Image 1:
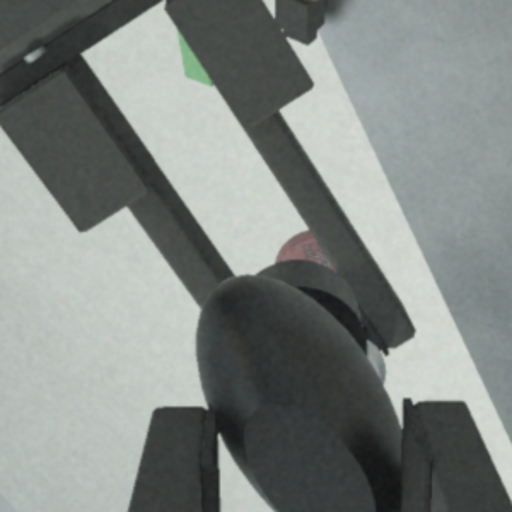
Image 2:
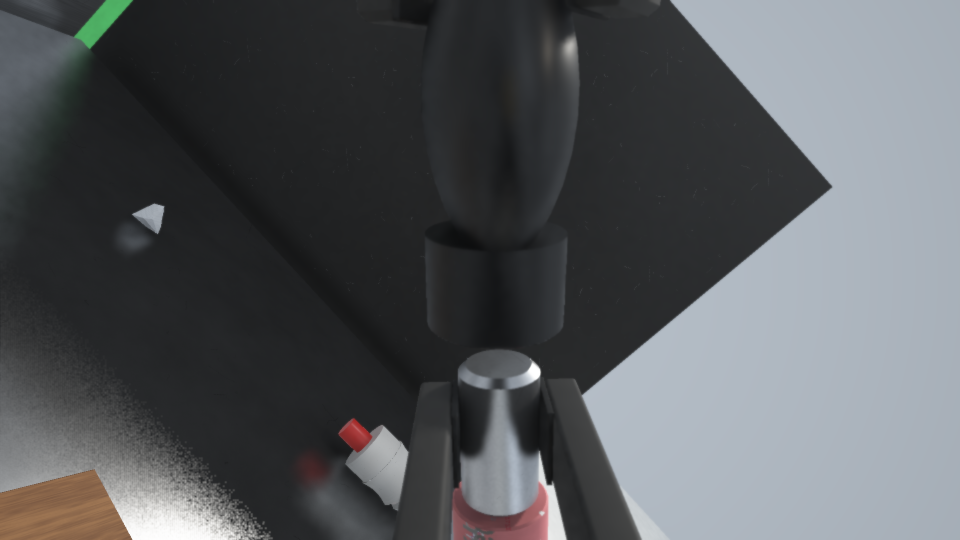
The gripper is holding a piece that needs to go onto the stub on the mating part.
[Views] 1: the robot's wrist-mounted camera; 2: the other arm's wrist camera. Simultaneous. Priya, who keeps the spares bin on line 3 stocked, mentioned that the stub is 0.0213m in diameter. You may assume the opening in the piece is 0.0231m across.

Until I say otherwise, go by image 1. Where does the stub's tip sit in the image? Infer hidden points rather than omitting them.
(344, 378)
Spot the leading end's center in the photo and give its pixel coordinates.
(296, 319)
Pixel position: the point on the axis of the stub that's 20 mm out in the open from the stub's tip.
(354, 416)
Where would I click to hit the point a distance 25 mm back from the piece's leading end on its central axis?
(300, 365)
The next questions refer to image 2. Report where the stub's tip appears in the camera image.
(498, 363)
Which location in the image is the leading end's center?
(495, 320)
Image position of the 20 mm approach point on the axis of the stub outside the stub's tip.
(497, 289)
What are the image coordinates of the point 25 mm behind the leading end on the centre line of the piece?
(496, 196)
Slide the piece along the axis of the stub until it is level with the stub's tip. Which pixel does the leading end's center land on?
(496, 420)
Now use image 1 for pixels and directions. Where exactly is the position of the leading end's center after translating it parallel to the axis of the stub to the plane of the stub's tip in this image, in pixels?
(290, 283)
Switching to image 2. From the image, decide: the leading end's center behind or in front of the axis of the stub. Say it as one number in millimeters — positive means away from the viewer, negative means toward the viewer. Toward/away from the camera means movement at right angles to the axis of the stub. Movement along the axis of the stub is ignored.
-28
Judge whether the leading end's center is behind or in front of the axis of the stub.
in front
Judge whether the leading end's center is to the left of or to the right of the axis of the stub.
left
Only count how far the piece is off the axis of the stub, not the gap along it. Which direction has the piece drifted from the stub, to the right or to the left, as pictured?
It has drifted to the left.
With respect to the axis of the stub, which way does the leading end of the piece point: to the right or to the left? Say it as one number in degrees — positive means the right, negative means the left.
-1.1
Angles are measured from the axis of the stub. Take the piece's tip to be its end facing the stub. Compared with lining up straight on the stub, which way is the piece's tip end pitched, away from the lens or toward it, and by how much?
Away from the lens, 2.1°
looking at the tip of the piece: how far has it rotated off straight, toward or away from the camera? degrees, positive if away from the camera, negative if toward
+2.1°
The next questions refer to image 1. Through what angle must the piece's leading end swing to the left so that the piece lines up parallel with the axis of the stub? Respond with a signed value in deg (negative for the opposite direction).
1.7
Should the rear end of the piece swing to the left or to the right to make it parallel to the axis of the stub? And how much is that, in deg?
1.7° right
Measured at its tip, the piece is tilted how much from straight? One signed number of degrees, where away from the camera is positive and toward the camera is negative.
+1.7°
